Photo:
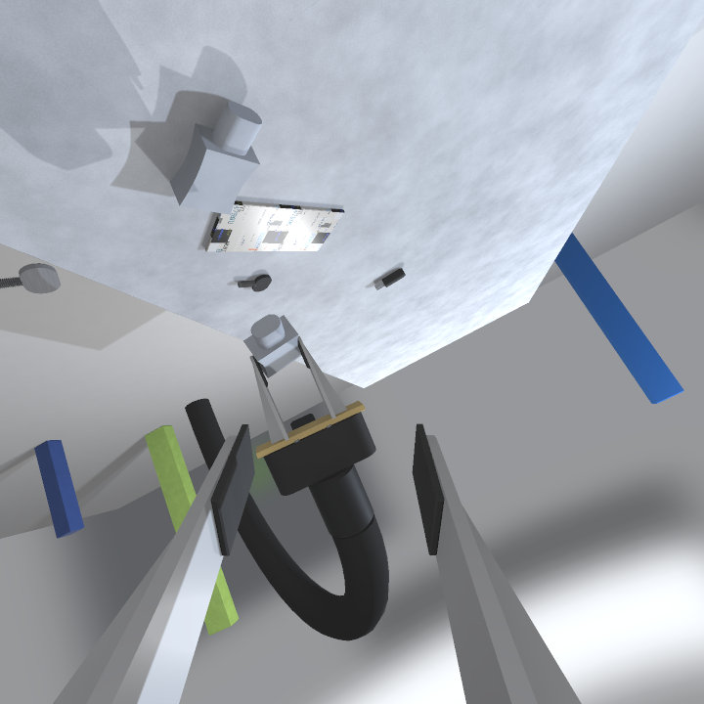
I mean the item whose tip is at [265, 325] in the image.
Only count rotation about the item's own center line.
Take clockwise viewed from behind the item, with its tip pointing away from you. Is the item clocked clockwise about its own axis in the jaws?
Yes
